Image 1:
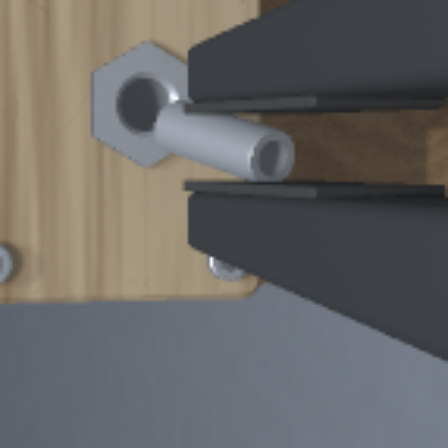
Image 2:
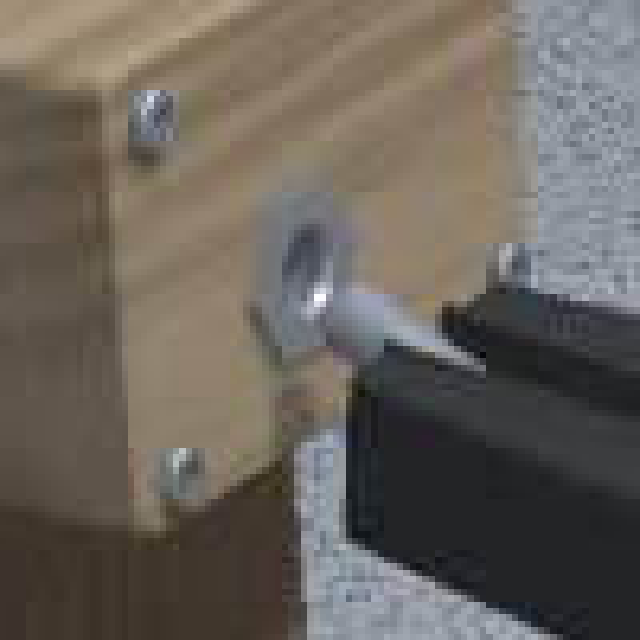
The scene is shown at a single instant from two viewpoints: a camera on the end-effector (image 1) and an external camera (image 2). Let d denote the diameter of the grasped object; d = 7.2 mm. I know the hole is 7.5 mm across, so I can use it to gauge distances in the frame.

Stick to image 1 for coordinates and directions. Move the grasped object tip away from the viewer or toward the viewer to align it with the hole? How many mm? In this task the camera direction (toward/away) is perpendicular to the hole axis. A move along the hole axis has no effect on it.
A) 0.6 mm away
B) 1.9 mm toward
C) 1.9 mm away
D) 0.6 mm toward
B
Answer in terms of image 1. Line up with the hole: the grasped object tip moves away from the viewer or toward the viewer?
toward
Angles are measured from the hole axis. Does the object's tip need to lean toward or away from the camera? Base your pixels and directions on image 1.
It needs to lean away from the camera.
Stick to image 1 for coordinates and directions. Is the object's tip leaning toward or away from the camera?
It's leaning toward the camera.
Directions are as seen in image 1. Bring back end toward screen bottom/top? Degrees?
Toward screen top, 13°
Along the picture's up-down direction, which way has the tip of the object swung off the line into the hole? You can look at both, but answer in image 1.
Upward
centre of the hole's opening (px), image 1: (147, 104)
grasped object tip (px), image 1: (177, 126)
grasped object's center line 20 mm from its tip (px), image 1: (271, 157)
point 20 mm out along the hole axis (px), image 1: (195, 100)
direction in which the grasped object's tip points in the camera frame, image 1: [-0.47, -0.21, 0.86]
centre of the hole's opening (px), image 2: (308, 272)
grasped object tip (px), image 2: (350, 317)
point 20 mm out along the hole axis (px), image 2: (490, 310)
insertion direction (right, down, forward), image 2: [-0.87, -0.27, 0.41]
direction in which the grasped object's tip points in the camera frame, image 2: [-0.72, -0.59, 0.37]
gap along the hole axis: 6.6 mm
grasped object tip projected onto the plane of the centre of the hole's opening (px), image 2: (291, 304)
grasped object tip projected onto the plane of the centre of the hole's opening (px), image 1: (161, 126)
